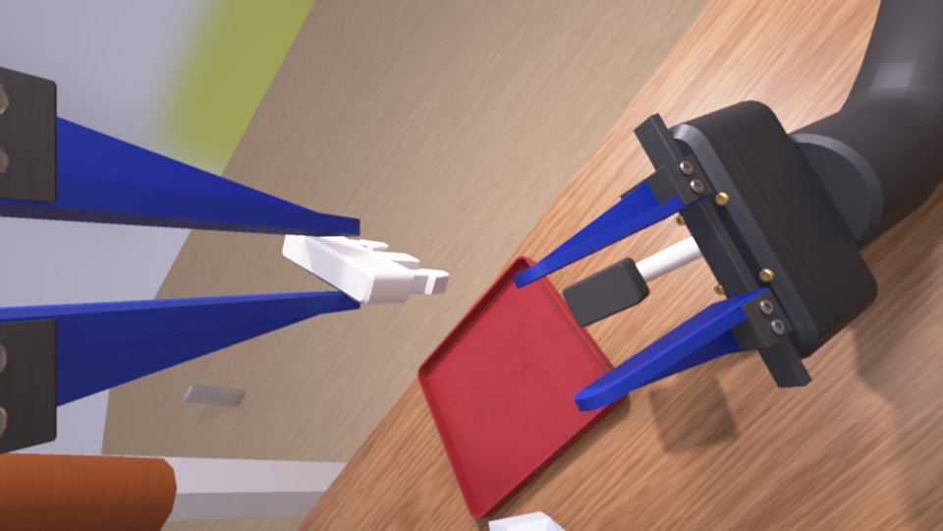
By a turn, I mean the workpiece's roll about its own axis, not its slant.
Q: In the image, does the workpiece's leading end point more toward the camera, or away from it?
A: Away
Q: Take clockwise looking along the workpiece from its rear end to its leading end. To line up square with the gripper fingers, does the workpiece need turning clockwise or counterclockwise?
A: Counterclockwise
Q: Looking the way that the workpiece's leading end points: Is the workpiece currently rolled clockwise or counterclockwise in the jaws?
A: Clockwise
